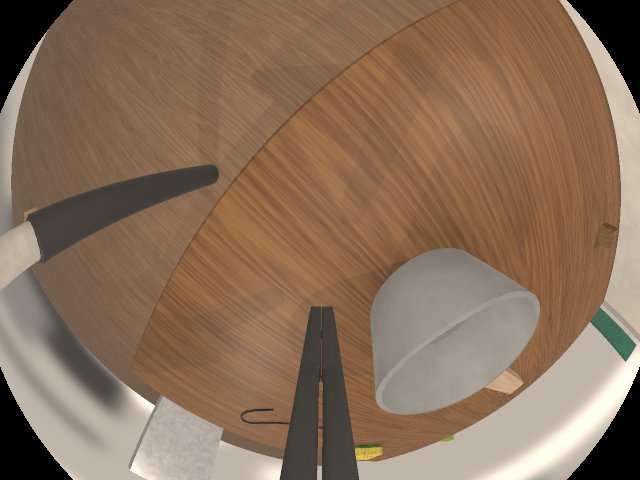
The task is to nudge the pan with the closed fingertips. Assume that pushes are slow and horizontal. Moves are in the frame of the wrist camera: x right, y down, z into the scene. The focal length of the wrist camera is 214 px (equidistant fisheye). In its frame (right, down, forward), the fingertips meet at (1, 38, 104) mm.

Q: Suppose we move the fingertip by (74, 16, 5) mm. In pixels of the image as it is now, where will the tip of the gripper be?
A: (441, 328)

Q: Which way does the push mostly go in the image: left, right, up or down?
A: right

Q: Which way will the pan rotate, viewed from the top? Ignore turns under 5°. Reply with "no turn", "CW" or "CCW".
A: CW

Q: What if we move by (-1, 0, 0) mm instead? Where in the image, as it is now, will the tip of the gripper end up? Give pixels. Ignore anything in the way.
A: (319, 315)

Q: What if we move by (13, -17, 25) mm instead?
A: (341, 274)

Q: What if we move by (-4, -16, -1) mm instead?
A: (314, 286)
